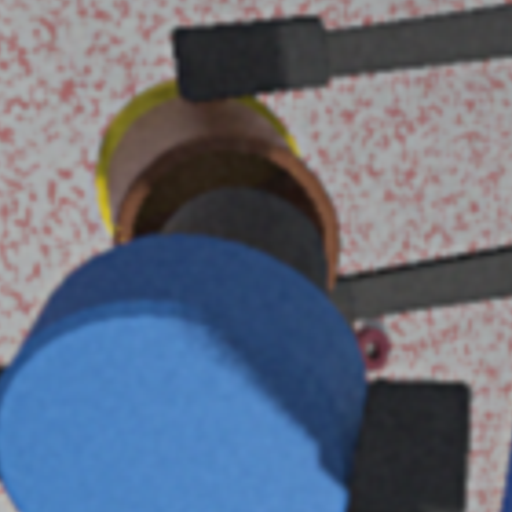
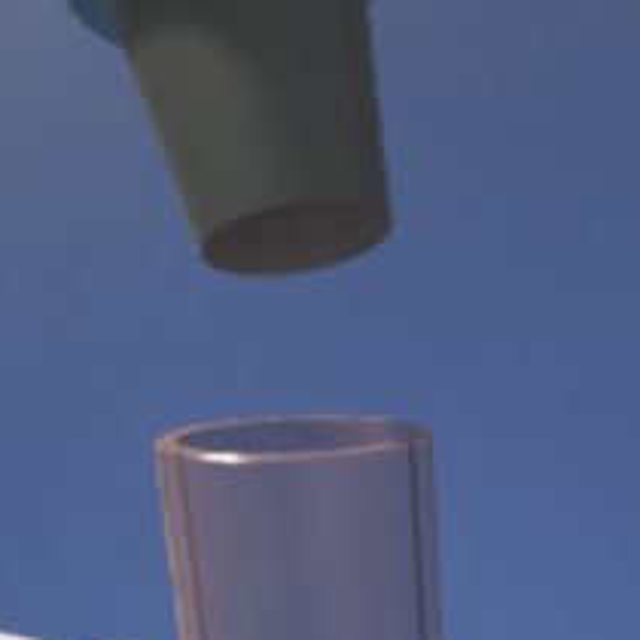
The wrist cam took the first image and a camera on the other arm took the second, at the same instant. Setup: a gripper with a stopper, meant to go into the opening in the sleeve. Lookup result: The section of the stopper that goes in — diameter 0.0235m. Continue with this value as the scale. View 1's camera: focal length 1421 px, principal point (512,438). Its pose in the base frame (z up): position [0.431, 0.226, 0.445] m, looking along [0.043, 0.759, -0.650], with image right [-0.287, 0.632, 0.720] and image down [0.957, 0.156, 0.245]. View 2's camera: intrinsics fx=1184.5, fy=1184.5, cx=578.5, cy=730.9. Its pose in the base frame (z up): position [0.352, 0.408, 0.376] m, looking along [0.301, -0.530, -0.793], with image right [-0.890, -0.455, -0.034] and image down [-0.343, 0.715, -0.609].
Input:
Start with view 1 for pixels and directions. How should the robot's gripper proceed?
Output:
Tilt the stopper's back end 16° to the right and 14° toward the top of the picture, pivoting on its tip. Shift the stopper 2.0 mm toward the bottom of the picture. Then push it straight in.
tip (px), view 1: (245,265)
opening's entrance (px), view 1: (230,247)
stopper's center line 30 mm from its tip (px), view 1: (192,411)
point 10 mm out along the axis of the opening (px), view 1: (238,265)
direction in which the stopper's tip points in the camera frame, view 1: [0.01, -0.56, 0.83]
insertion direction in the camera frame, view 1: [-0.28, -0.34, 0.90]
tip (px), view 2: (298,240)
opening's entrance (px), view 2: (296,434)
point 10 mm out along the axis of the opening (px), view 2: (287,333)
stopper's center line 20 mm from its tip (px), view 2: (247,31)
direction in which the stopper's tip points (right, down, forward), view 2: [0.22, 0.97, 0.08]
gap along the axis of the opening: 18.6 mm
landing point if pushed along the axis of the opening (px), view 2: (315,434)
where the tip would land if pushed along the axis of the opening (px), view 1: (229,231)
